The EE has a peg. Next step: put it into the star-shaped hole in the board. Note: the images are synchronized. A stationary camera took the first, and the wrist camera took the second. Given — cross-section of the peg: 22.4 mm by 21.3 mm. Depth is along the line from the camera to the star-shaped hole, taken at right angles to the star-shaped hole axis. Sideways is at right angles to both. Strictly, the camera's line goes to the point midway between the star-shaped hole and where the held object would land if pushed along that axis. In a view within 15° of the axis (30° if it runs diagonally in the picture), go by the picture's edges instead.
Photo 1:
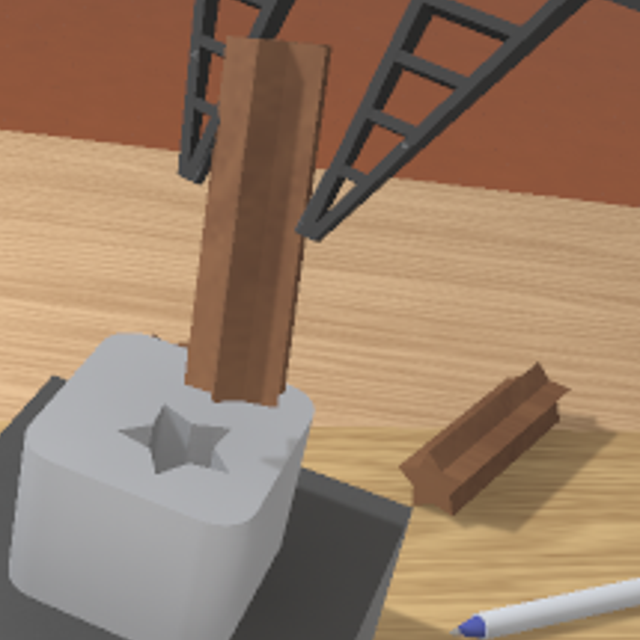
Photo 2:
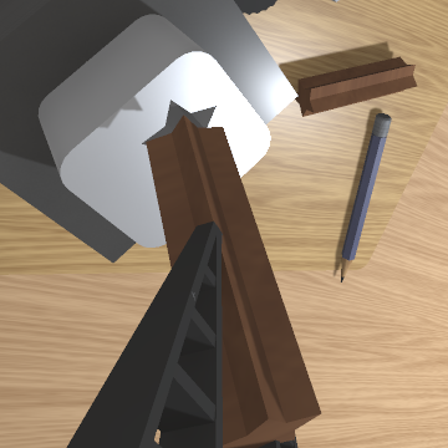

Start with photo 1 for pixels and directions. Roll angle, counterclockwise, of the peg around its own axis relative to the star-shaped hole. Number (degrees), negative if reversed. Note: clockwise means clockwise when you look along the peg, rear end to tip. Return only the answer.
-10

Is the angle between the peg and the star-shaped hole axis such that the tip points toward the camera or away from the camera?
toward

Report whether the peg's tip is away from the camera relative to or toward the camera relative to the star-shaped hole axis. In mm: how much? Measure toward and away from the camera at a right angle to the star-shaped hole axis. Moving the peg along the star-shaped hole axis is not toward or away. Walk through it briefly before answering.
Photo 1: tip at [237, 393], star-shaped hole at [179, 441]
Photo 2: tip at [185, 142], star-shaped hole at [183, 134]
Let g be the gap along the axis, d the offset away from photo 1's camera, and s the offset to the right in photo 1
s ≈ 10.3 mm
In photo 1 it looks 12.9 mm out along the axis: 0.8 g + 0.6 d - 0.01 s = 12.9
In photo 2 it looks -1.0 mm across the axis (right is positive): -0.96 d - 0.29 s = -1.0
Solving: g = 17.8 mm, d = -2.1 mm
Final answer: 2.1 mm toward

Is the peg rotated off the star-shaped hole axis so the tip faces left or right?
right
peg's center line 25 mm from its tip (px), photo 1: [251, 282]
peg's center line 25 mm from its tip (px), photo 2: [204, 213]
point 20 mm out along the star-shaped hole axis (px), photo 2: [208, 165]
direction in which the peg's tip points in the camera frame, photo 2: [-0.28, -0.67, 0.69]
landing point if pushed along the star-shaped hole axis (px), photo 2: [164, 116]
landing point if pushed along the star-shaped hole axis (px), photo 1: [223, 456]
